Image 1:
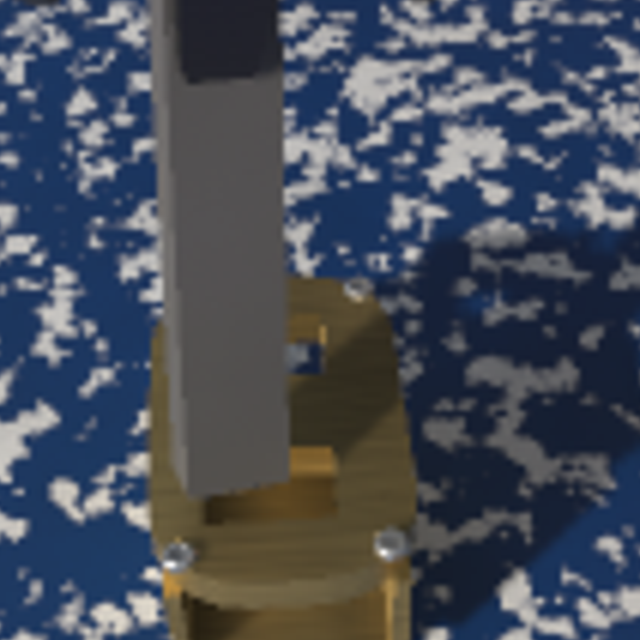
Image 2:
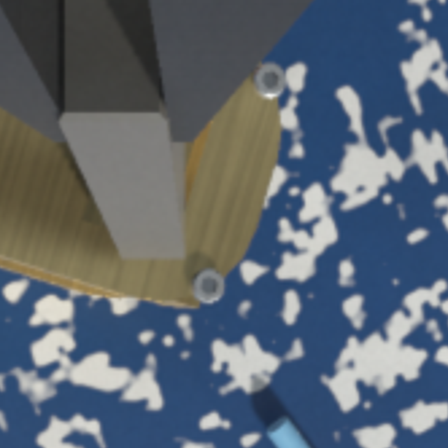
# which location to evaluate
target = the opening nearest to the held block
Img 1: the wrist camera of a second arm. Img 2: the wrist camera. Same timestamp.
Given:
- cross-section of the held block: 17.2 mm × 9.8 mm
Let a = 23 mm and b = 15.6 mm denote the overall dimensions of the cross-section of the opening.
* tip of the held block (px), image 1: (231, 478)
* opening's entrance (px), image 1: (268, 484)
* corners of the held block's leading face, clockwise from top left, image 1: (178, 474), (269, 457), (285, 482), (191, 500)
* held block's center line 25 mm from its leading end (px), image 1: (225, 344)
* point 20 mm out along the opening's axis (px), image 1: (262, 405)
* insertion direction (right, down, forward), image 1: [0.02, 0.72, 0.70]
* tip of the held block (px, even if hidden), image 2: (153, 204)
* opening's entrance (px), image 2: (148, 166)
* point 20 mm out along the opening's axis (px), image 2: (183, 155)
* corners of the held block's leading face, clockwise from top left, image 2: (126, 153), (181, 153), (181, 255), (126, 255)
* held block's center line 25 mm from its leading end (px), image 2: (145, 170)
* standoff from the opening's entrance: 4.1 mm
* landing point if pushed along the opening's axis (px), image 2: (147, 205)
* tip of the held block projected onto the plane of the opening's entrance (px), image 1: (233, 493)
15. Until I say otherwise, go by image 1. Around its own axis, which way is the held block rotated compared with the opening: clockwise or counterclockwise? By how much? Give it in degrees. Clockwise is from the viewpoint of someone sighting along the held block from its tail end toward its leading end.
16.3 degrees counterclockwise
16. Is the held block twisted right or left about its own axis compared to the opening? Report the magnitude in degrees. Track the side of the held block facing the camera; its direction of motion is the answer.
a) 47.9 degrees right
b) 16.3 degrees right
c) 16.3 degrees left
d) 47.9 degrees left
b
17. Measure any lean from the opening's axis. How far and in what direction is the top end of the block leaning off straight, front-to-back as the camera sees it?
18.3° away from the camera
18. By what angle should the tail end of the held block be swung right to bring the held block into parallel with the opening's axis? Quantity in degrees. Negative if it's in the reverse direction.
-2.9
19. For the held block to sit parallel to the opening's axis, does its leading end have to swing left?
no
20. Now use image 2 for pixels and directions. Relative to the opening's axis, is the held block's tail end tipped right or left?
left
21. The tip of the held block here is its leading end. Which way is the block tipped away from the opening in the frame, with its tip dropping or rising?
dropping
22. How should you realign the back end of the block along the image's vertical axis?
Tilt it down
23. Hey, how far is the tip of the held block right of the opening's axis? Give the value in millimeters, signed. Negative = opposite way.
-0.3
